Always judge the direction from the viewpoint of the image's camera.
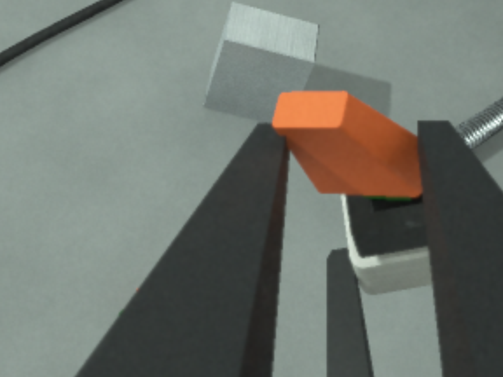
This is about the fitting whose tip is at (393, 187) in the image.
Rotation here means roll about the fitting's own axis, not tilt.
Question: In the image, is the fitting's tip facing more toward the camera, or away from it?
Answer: away

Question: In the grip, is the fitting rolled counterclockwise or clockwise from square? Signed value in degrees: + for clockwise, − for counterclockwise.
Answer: 13.9
